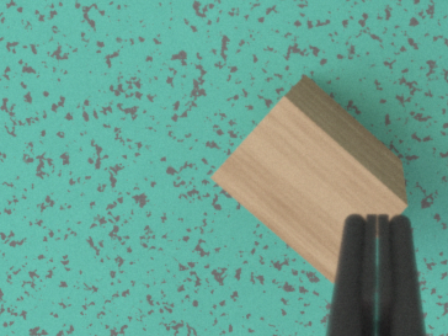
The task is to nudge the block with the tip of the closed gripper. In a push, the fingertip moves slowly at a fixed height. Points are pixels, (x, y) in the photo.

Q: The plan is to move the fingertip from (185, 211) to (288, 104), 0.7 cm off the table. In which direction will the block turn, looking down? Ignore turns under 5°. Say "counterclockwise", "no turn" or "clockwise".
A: clockwise
